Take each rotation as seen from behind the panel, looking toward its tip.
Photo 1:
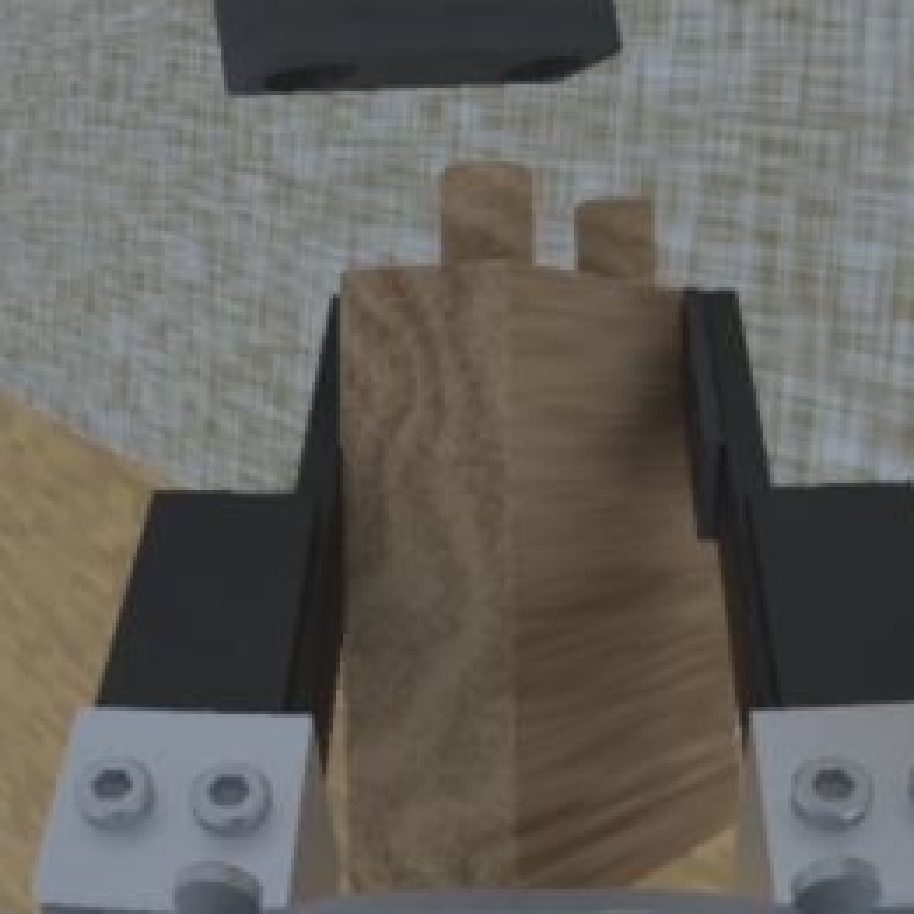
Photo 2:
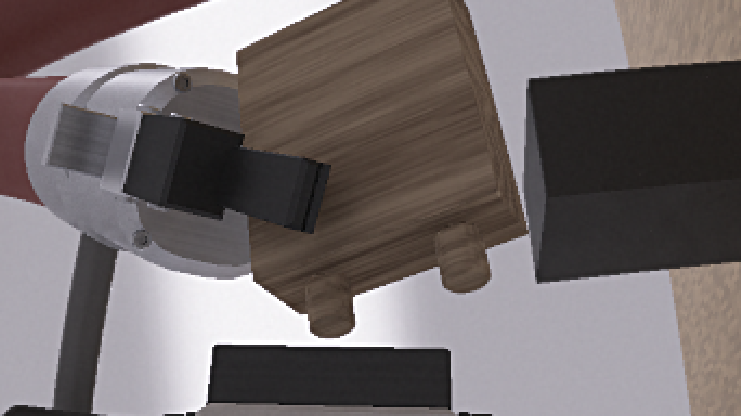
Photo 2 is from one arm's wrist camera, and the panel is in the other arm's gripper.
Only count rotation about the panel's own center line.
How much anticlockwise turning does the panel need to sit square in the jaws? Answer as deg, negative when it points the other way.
-29
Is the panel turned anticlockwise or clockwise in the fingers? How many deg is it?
29° anticlockwise
